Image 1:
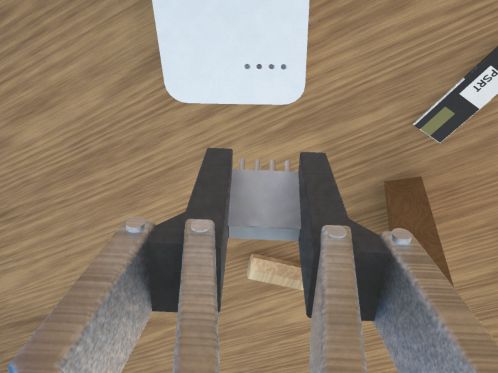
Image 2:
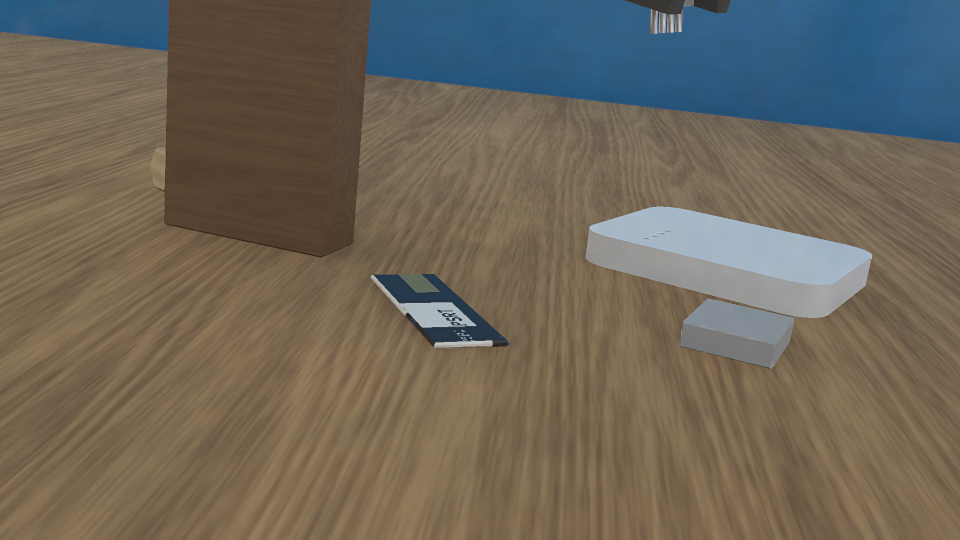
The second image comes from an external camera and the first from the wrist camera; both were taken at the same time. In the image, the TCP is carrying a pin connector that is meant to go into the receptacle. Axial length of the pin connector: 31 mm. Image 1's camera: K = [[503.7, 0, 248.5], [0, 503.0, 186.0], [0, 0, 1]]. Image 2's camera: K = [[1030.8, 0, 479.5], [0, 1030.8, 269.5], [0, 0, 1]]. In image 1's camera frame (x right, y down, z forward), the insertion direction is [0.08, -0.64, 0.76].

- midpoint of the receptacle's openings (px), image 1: (265, 67)
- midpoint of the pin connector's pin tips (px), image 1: (265, 161)
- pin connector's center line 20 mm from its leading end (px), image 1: (264, 205)
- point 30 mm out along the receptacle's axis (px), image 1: (260, 103)
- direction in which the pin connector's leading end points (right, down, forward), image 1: [0.03, -0.72, 0.70]
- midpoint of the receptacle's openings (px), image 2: (657, 234)
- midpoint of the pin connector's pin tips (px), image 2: (666, 32)
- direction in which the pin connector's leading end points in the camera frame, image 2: [0.00, 0.97, 0.25]
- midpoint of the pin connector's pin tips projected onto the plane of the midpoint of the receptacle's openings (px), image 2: (636, 231)
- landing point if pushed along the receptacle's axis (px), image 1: (272, 79)
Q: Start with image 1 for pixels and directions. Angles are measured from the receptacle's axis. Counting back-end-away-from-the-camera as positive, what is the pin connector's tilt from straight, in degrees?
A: 6 degrees
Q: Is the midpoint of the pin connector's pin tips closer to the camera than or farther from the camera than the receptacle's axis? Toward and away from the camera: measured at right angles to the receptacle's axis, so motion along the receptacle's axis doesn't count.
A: farther
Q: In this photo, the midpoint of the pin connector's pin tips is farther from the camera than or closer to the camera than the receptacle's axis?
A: farther
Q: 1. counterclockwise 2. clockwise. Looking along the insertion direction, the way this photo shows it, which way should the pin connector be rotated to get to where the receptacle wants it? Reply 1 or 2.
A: 1
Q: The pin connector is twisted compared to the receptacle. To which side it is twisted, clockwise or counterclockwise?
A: Clockwise
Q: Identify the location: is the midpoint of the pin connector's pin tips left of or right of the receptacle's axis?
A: right
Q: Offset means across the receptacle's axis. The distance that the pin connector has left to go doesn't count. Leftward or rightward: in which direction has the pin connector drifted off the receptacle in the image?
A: Rightward
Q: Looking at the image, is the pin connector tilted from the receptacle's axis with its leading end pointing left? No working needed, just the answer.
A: yes
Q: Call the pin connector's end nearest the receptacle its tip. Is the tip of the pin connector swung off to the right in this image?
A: No.
